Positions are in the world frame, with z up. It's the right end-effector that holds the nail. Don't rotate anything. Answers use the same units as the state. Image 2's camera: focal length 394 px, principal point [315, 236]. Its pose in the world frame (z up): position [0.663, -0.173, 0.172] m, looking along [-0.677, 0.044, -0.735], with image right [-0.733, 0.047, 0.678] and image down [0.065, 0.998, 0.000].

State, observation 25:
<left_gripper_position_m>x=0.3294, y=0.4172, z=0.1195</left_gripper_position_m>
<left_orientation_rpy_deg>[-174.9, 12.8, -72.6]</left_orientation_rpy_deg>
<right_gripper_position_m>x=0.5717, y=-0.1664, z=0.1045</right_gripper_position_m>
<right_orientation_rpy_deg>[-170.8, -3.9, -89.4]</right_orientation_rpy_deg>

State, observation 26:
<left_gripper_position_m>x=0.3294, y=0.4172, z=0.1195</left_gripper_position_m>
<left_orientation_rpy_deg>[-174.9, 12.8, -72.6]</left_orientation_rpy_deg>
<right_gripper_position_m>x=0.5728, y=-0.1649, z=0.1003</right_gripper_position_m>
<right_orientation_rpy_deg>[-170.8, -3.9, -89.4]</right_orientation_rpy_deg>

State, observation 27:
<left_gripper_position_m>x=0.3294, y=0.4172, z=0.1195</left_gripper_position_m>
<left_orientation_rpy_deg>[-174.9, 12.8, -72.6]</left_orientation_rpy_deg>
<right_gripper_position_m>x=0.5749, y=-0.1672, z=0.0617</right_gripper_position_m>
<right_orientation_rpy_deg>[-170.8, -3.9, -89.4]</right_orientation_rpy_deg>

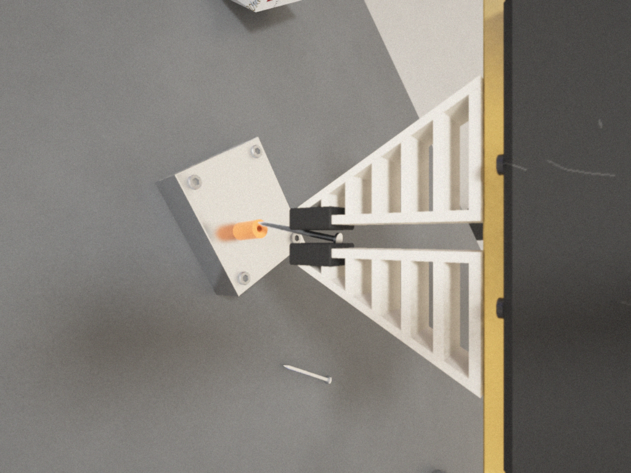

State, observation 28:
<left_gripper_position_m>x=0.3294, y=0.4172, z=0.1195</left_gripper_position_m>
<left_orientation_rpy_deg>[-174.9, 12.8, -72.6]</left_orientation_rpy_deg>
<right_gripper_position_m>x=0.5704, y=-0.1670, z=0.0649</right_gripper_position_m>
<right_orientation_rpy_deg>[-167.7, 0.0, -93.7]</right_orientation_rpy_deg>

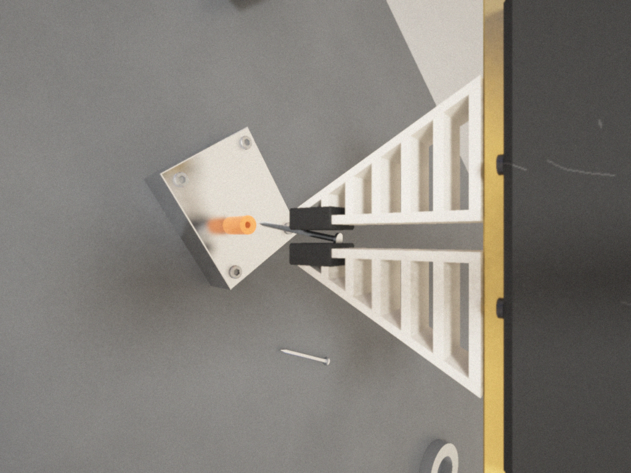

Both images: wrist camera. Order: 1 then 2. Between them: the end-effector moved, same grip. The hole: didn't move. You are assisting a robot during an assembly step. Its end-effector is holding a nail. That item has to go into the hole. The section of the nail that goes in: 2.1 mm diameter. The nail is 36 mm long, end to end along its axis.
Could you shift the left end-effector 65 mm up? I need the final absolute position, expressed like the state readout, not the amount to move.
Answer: x=0.3294, y=0.4172, z=0.1845
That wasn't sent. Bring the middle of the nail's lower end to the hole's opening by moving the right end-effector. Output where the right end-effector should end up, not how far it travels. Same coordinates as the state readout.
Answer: x=0.5704, y=-0.1662, z=0.0581
